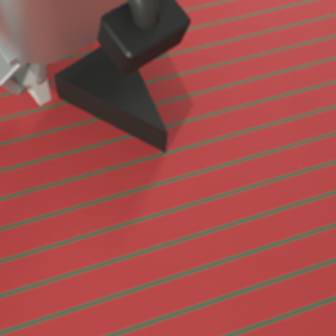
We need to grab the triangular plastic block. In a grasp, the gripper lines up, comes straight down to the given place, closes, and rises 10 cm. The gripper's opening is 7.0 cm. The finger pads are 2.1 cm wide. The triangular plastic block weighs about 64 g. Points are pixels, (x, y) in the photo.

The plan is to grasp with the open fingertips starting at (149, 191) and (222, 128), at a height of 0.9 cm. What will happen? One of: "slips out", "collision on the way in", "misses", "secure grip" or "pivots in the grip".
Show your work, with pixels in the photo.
Way in: clear.
Between the pads: nothing. They close 0.6 cm to the side of it.
Answer: misses
